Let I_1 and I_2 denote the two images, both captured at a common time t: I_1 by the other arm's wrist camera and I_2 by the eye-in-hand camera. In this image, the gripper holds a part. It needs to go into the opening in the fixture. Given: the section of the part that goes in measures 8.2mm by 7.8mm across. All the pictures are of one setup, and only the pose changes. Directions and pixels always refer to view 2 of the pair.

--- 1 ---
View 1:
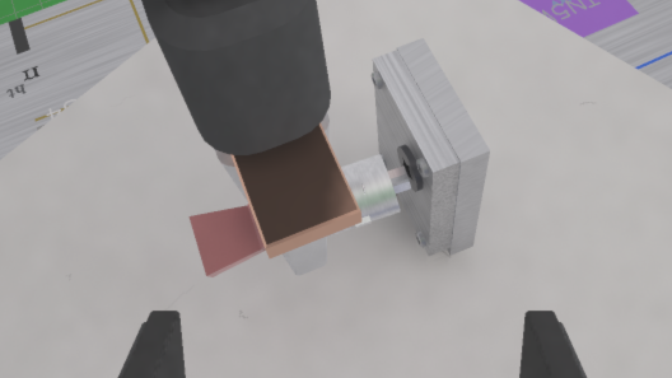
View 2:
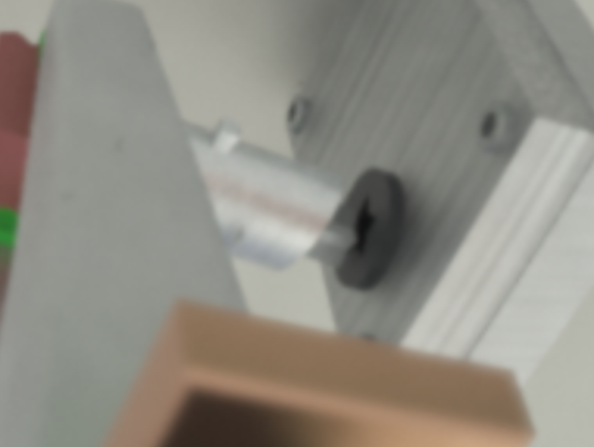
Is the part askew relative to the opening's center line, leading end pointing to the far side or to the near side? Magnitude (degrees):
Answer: 0 degrees
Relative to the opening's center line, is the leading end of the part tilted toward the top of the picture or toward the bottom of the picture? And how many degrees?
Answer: 5 degrees down
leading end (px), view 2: [345, 239]
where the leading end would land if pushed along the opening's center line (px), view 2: [352, 240]
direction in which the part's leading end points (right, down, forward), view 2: [0.93, 0.34, 0.15]

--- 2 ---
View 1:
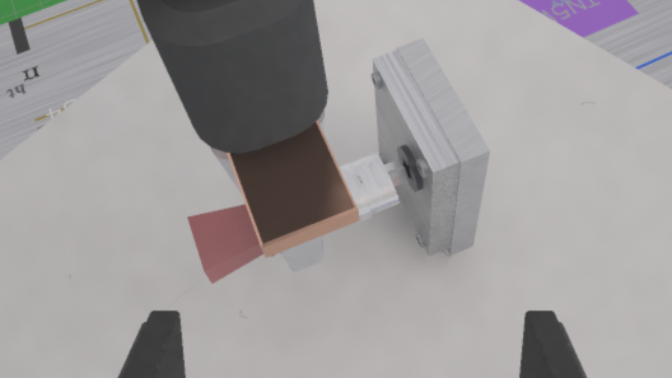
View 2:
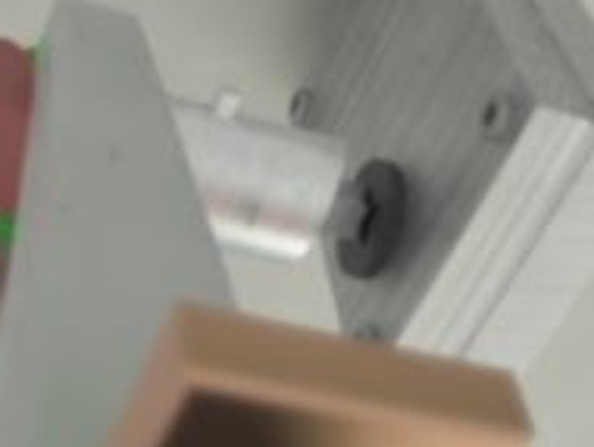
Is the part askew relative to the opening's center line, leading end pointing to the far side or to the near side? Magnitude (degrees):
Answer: 0 degrees
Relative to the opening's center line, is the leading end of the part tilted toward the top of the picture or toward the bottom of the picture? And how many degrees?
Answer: 0 degrees
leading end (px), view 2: [354, 215]
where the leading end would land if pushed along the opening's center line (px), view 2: [363, 217]
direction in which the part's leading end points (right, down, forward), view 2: [0.95, 0.26, 0.16]

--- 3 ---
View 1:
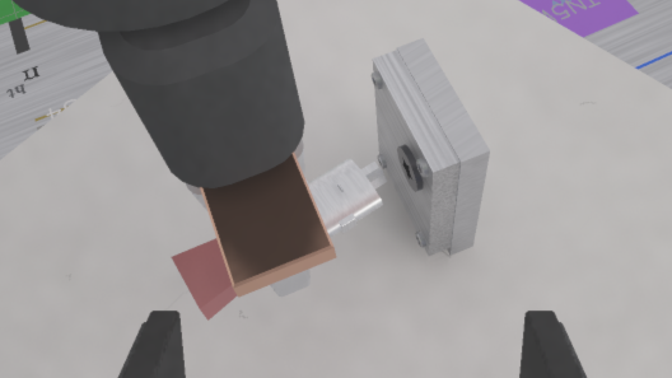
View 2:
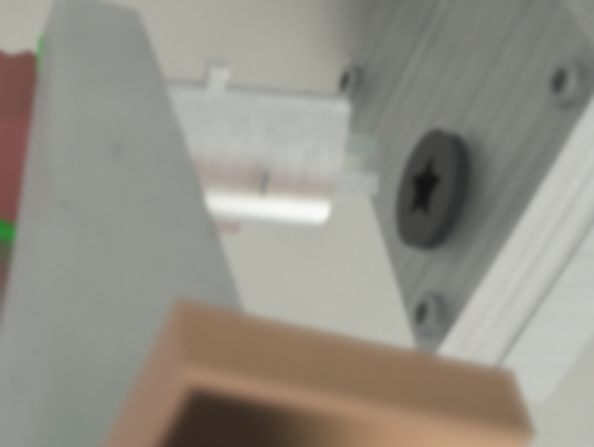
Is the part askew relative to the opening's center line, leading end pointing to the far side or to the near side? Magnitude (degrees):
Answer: 6 degrees to the near side
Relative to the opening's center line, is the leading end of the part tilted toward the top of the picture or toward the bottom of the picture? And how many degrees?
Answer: 9 degrees up
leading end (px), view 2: [374, 168]
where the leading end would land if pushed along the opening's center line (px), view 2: [433, 183]
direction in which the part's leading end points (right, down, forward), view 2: [0.99, 0.10, 0.06]

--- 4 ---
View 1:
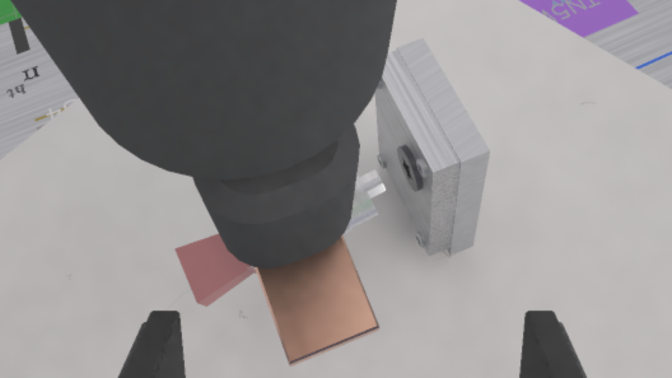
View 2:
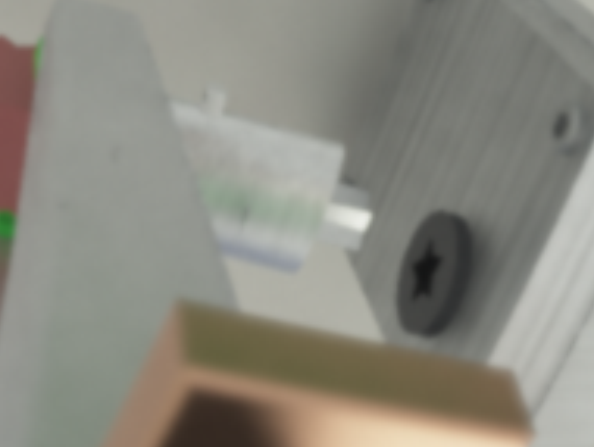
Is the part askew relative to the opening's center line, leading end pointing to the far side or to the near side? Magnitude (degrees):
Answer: 8 degrees to the near side
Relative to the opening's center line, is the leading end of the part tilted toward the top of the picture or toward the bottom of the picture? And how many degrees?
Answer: 1 degree down
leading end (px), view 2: [361, 224]
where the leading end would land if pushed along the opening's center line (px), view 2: [423, 240]
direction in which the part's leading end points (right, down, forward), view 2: [0.96, 0.27, -0.02]

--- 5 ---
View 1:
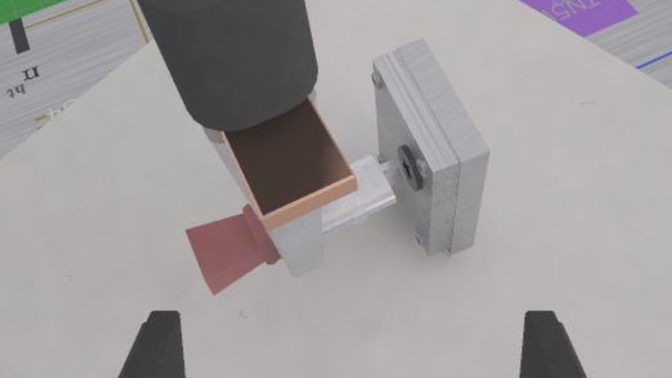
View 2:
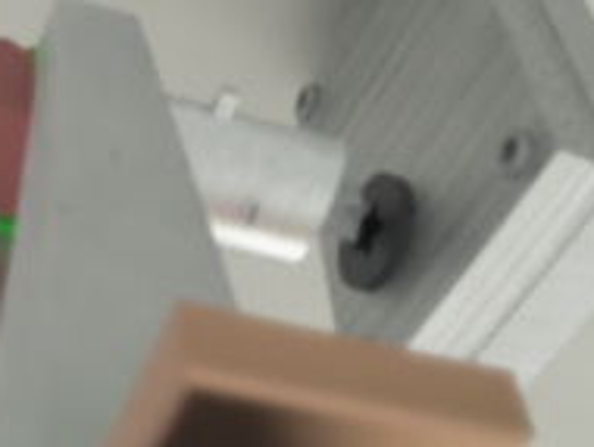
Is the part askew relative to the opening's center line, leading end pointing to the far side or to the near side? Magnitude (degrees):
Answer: 2 degrees to the near side
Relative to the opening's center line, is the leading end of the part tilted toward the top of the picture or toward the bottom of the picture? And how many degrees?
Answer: 3 degrees up
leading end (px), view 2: [354, 215]
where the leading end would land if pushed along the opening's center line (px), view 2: [372, 220]
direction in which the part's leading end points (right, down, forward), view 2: [0.95, 0.26, 0.16]
